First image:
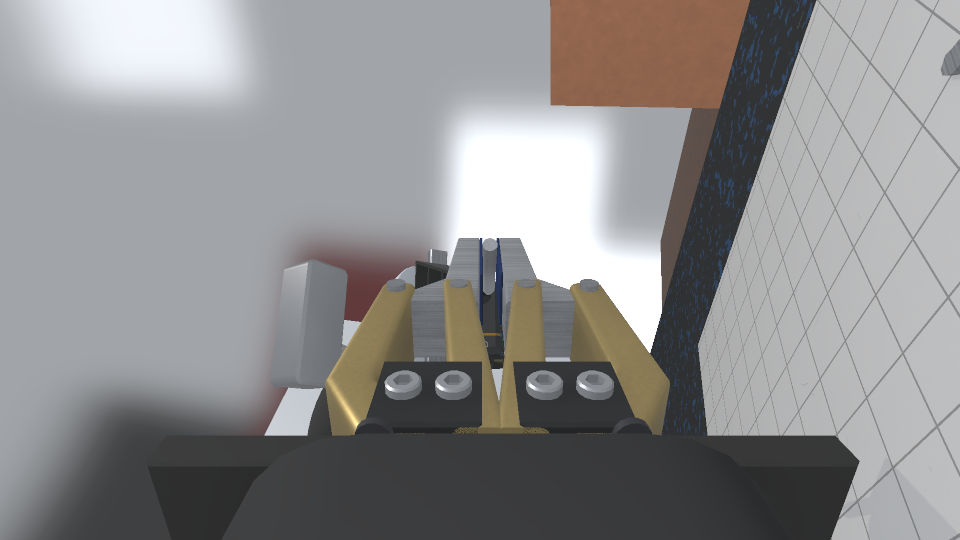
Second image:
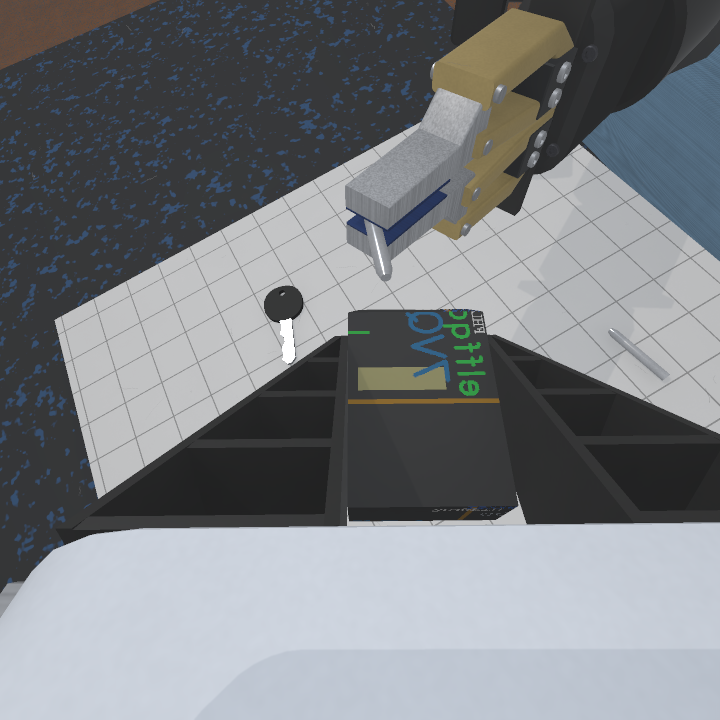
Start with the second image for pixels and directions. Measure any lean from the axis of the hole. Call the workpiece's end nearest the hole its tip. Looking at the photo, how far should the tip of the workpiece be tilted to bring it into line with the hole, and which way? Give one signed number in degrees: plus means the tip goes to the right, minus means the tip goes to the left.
-8°
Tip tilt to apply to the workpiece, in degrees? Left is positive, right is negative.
+8°
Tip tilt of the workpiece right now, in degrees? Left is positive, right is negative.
-8°
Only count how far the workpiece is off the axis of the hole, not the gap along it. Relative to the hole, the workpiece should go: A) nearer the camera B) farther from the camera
A
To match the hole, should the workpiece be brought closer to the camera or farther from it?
Closer
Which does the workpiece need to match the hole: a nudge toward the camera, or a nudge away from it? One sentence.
It needs a nudge toward the camera.
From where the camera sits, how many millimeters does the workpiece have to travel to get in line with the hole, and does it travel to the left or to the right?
3 mm, to the left
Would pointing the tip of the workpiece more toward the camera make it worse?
Yes
